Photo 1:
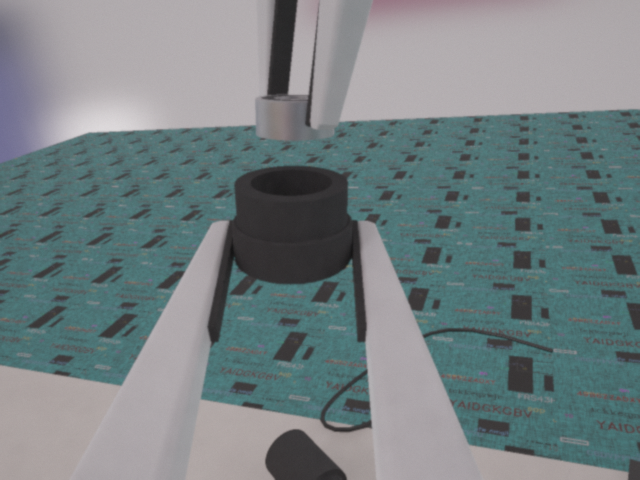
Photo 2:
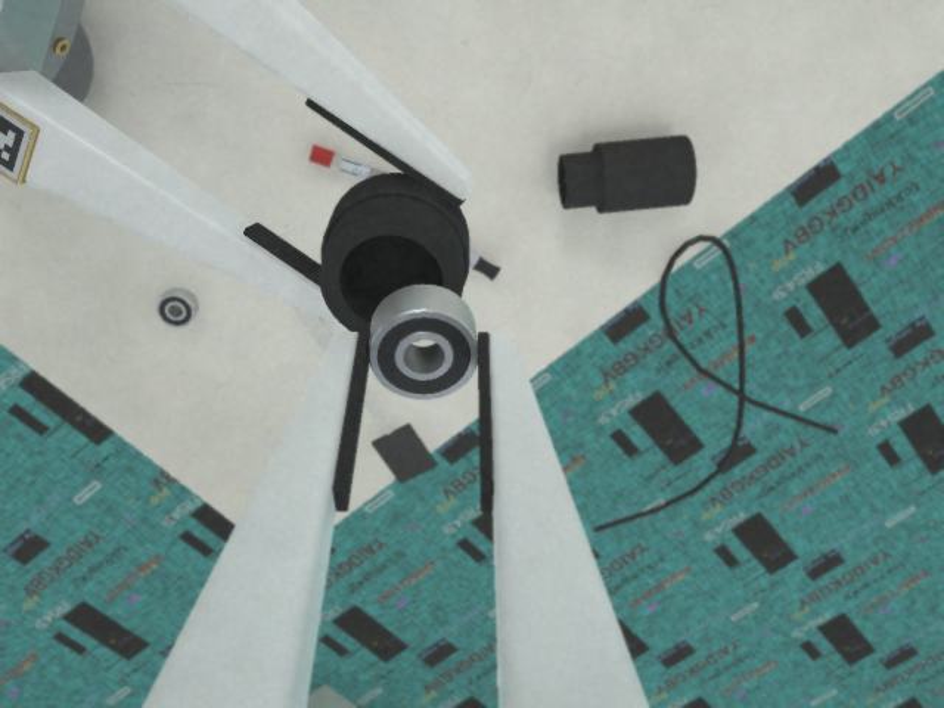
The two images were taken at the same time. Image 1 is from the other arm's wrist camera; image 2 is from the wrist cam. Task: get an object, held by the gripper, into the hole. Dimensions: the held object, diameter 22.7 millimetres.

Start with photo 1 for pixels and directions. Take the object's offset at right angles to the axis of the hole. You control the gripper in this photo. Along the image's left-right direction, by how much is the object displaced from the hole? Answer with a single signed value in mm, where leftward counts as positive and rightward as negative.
-1 mm

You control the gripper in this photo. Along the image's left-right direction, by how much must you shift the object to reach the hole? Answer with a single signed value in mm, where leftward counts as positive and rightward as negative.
+1 mm

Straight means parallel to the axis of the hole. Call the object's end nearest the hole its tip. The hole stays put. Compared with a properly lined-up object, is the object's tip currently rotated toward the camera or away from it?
The tip is rotated 4° toward the camera.

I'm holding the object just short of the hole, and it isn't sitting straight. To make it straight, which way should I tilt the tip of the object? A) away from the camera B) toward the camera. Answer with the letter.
A

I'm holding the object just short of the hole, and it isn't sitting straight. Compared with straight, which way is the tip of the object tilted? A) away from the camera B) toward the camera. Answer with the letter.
B

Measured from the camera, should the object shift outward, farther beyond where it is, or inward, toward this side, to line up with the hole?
Inward

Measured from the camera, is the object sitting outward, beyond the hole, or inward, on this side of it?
Outward

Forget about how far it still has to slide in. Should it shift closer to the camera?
Yes
